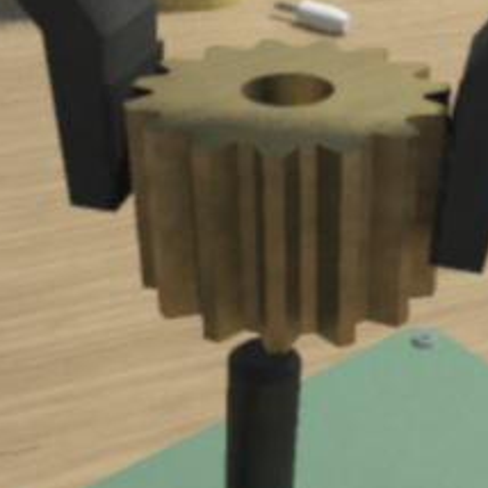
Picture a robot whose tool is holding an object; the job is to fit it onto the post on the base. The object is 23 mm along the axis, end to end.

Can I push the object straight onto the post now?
Not yet. Tilt the object's back end 3.2° to the right, pivoting on its bottom. Move the object 2.6 mm to the left and 2.8 mm further from the camera. Then guide it straight on.
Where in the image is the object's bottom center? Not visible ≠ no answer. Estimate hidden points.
x=289, y=264
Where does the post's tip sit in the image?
x=264, y=351
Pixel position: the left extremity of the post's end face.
x=238, y=350
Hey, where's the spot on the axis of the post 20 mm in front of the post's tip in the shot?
x=270, y=222
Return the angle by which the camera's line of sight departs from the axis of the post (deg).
52.6°
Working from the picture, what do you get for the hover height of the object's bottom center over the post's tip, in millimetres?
15.7 mm
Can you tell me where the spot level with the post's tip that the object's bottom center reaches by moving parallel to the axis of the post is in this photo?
x=283, y=365
